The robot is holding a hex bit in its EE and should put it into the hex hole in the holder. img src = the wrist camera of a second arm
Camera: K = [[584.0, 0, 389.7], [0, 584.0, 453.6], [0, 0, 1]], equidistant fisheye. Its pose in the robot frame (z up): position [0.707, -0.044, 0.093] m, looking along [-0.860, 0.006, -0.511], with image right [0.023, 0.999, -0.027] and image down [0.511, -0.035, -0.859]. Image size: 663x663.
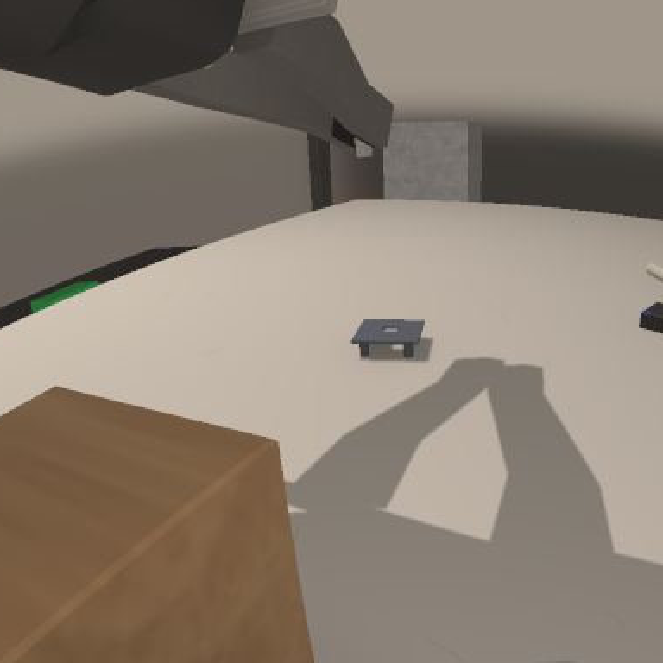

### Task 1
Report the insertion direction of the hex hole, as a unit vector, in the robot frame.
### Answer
[0.00, 0.00, -1.00]

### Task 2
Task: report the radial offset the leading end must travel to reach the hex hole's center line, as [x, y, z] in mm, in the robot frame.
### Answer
[-7.0, 9.7, 0.0]

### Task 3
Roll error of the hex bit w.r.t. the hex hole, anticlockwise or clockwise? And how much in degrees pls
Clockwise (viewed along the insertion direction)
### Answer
Unclear from this view: probably between 44 degrees clockwise and 2 degrees anticlockwise. A closer look or another angle would help.

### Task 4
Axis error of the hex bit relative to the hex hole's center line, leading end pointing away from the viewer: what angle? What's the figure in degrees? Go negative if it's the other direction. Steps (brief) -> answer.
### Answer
If it were straight, the hex bit would be seen about 89° from end-on
It's seen about 90° from end-on
Its rear end leans 90 - 89 = 1° away from the viewer, so its leading end points toward the viewer
Answer: -1

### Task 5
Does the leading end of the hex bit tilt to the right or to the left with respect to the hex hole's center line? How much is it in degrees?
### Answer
6 degrees right

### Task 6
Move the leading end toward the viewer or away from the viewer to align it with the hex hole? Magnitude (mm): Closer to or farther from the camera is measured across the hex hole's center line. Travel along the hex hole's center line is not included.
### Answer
Can't tell exactly from this view: somewhere between 1.0 mm away and 13.0 mm away. A closer look or another angle would help.

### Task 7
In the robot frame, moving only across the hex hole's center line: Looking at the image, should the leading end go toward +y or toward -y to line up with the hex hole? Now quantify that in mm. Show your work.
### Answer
Move to the right ≈ 9.7 mm, along [0.00, 1.00, 0.00]
Move away from the viewer ≈ 7.0 mm, along [-1.00, 0.00, 0.00]
y: 9.7 × 1.0 + 7.0 × 0.0 = 9.7 mm
Answer: 9.7 mm +y
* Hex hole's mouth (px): (391, 328)
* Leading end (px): (364, 156)
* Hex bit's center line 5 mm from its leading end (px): (363, 146)
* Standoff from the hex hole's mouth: 86.8 mm
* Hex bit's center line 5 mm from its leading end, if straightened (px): (364, 146)
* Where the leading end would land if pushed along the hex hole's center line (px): (371, 333)
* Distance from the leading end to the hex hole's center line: 11.9 mm
